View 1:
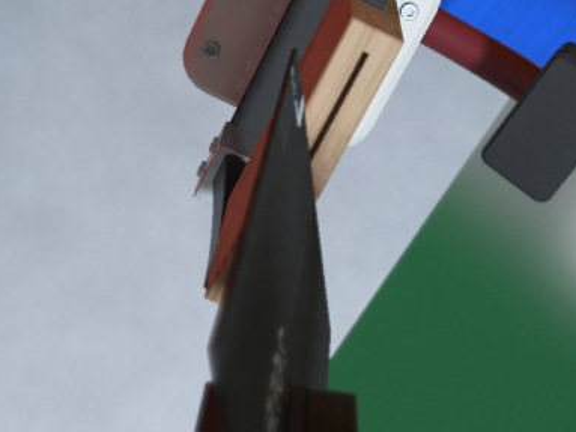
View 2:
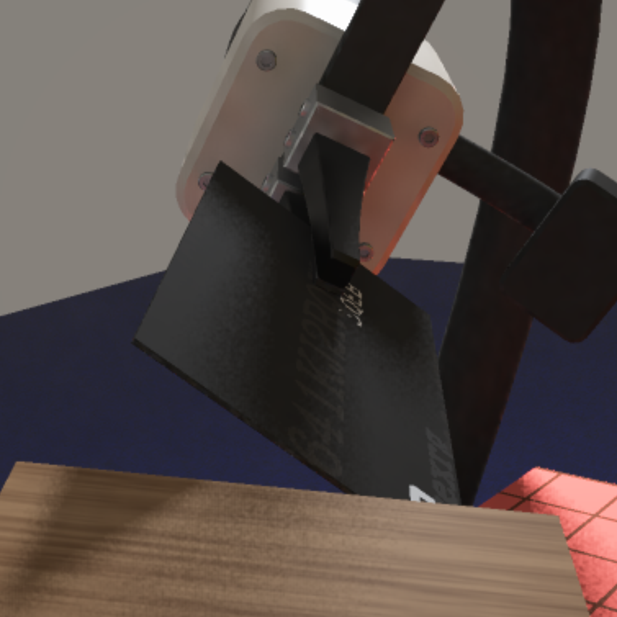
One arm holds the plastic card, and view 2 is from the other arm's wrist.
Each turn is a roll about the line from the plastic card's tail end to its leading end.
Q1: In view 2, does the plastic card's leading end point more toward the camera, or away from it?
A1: Toward
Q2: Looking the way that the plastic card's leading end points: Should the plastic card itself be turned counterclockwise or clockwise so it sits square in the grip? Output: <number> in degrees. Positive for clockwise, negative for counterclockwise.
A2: 11
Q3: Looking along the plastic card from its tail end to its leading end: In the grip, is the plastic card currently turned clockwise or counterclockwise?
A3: Counterclockwise
